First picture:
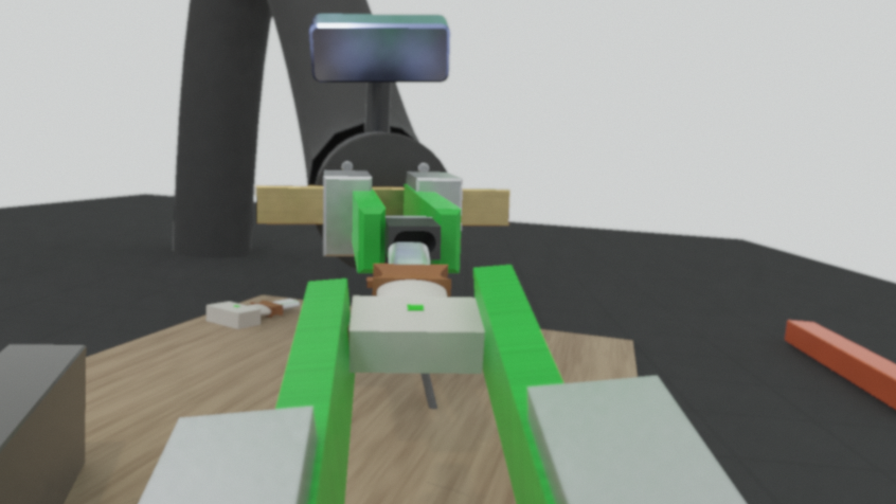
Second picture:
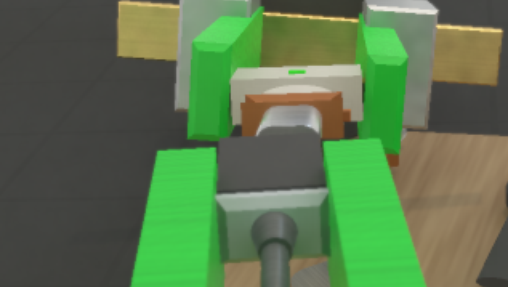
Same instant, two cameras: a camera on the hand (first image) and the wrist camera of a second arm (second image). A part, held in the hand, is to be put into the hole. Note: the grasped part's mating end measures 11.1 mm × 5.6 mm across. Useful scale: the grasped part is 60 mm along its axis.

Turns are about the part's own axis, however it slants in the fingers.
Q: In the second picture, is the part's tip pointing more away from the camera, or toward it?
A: Toward
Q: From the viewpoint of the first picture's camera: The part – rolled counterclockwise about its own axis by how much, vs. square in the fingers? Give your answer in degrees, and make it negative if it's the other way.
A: -6
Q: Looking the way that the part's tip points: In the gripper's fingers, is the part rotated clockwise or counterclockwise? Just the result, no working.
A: Clockwise
